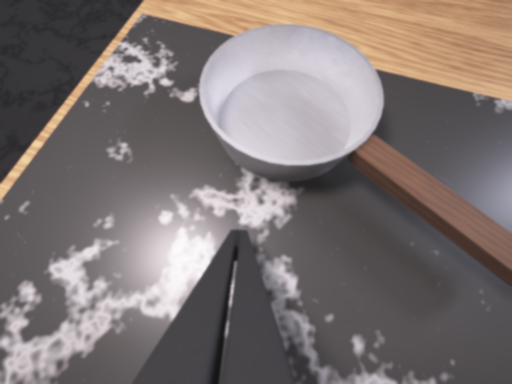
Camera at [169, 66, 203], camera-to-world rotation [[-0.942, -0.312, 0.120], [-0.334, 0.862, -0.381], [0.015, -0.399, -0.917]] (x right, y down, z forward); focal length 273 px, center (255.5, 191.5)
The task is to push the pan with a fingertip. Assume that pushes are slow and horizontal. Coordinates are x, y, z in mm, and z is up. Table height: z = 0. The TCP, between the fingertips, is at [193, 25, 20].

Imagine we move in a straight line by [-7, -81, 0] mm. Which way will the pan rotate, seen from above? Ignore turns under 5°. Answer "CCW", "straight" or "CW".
straight

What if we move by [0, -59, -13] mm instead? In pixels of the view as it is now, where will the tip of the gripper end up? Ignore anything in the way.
[266, 172]

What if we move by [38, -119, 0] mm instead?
[246, 94]

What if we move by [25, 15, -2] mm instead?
[196, 244]
